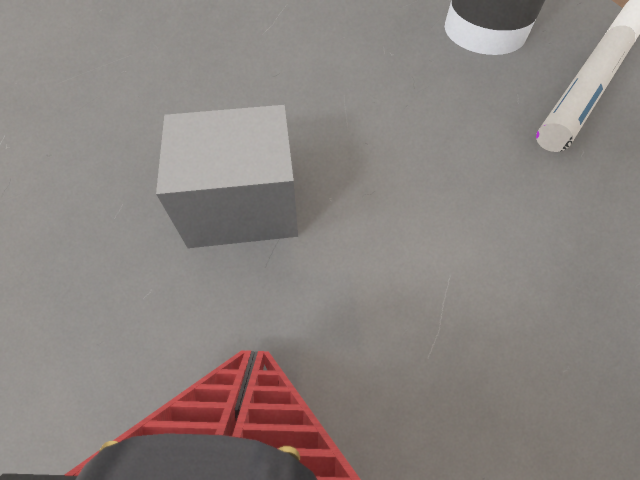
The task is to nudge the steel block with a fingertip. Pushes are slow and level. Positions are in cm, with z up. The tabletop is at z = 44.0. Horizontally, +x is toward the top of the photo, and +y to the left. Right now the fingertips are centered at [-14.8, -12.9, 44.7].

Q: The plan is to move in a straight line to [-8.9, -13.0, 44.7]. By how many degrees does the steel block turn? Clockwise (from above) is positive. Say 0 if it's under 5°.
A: -9

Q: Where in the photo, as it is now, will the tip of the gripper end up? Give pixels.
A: [267, 216]

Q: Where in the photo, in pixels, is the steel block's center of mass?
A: [234, 178]

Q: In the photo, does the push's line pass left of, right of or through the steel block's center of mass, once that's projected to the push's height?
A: Right of it
